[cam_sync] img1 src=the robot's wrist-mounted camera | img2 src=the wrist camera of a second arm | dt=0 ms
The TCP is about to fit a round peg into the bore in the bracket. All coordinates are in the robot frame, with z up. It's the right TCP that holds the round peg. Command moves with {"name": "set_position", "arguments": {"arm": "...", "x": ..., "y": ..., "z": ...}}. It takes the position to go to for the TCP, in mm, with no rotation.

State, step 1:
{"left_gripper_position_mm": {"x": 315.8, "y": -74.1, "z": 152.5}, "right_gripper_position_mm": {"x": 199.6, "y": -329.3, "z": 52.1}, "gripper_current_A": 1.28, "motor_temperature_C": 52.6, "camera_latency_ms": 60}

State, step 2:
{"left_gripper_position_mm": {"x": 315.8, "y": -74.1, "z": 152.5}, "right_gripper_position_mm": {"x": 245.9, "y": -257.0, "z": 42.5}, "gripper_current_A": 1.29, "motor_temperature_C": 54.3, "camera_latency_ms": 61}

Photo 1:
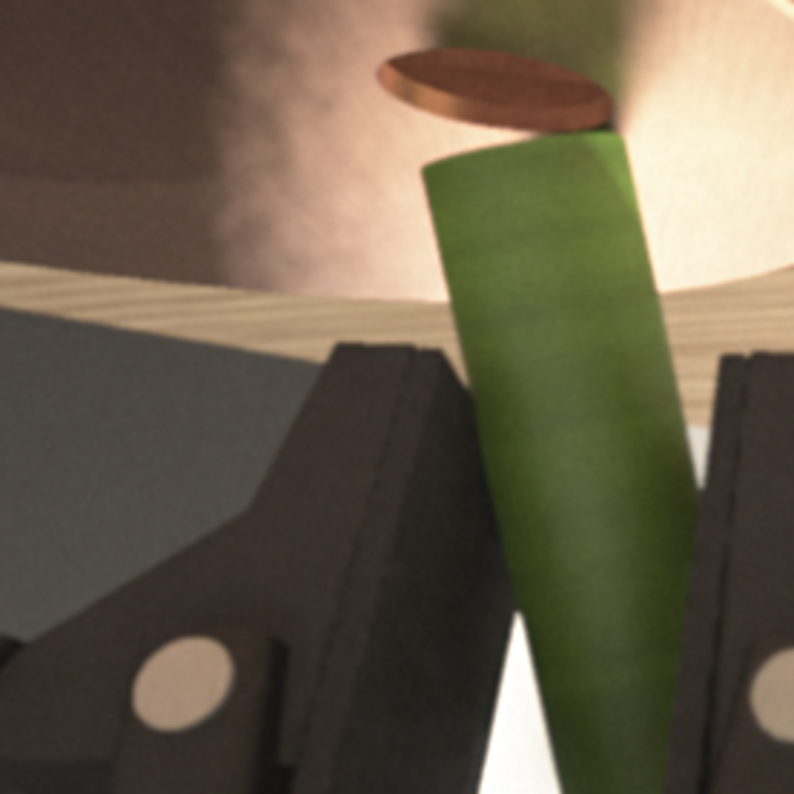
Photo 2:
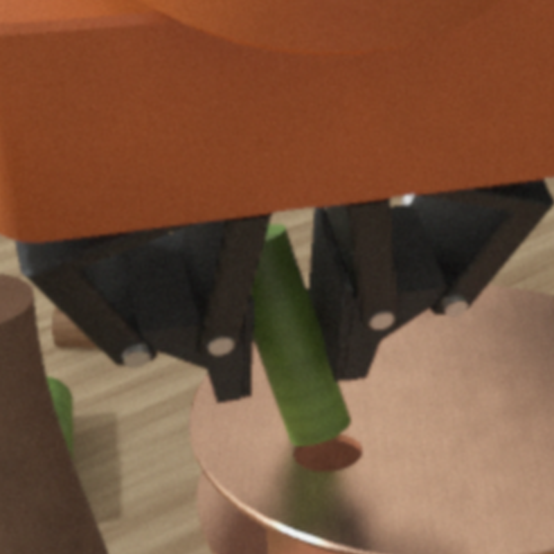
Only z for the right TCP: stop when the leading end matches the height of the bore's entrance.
{"name": "set_position", "arguments": {"arm": "right", "x": 245.9, "y": -257.0, "z": 40.3}}

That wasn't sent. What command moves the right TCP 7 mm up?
{"name": "set_position", "arguments": {"arm": "right", "x": 245.9, "y": -257.0, "z": 49.5}}
